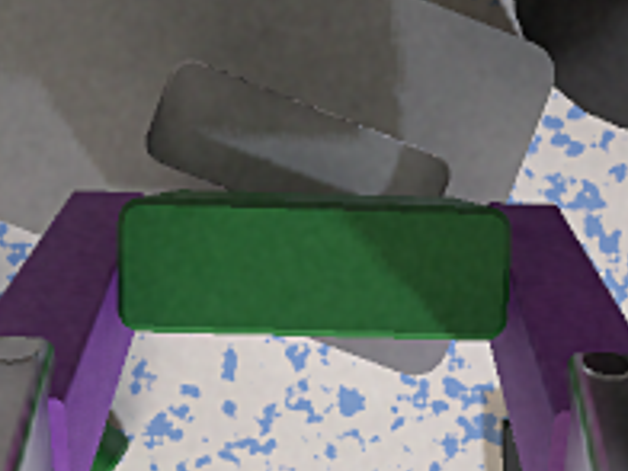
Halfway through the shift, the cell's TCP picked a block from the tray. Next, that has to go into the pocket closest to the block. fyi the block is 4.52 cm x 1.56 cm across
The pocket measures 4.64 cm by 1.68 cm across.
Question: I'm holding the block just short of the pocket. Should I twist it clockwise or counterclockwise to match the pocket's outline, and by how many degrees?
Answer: Clockwise, 20 degrees.

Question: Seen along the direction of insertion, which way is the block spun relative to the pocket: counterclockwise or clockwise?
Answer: It's spun counterclockwise.

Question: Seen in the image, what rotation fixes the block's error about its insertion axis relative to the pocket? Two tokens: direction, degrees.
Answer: clockwise 20

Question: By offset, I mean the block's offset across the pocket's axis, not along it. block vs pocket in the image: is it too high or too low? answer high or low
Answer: low

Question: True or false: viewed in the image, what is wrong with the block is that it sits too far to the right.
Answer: True

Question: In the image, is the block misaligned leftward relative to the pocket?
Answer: No
